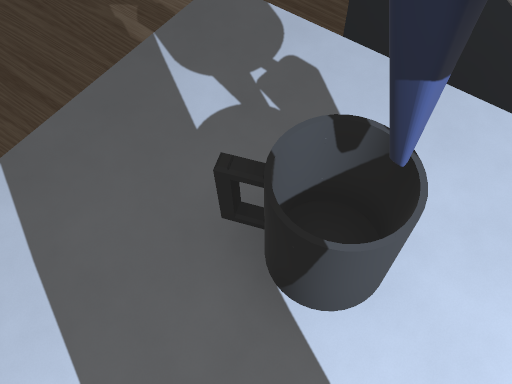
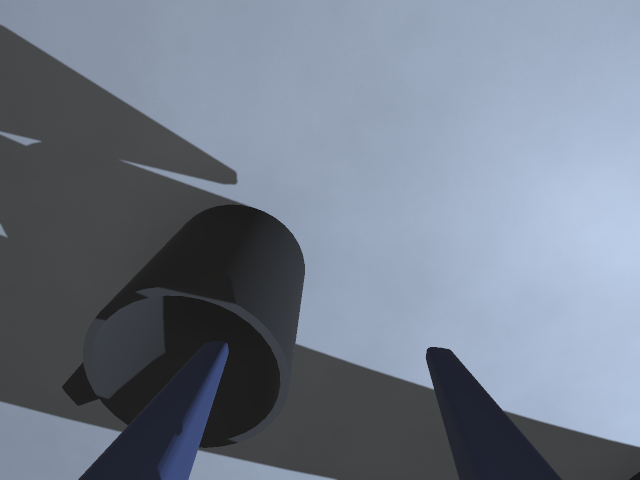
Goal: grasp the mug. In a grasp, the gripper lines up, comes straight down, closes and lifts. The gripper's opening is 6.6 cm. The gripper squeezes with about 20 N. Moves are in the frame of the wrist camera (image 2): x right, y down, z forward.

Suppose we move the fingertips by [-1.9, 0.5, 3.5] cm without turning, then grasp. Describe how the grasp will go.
It's held firmly, and lifts cleanly.
